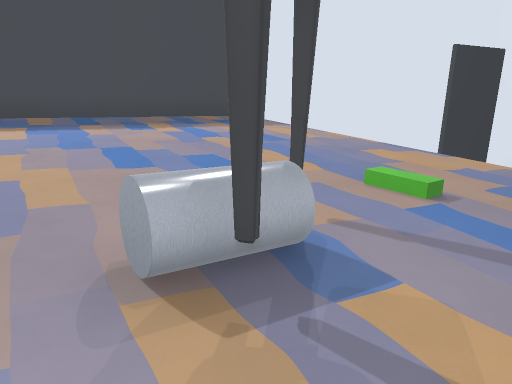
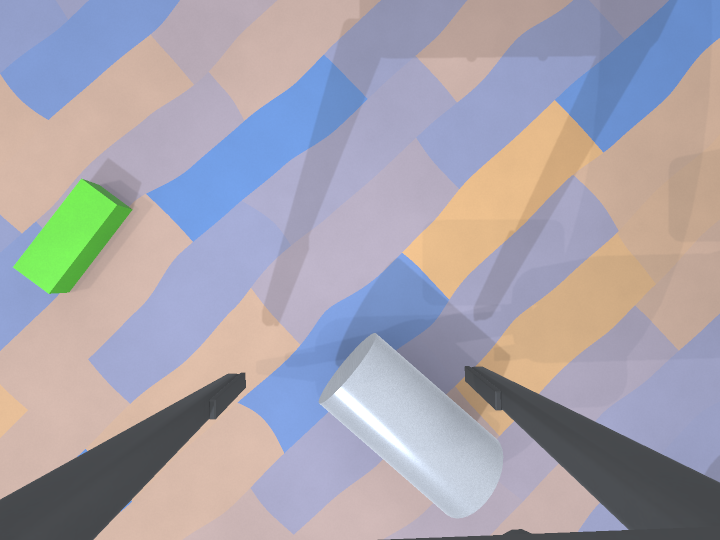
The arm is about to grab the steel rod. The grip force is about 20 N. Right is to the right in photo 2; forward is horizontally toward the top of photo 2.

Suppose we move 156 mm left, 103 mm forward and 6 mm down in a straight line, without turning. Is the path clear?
Yes
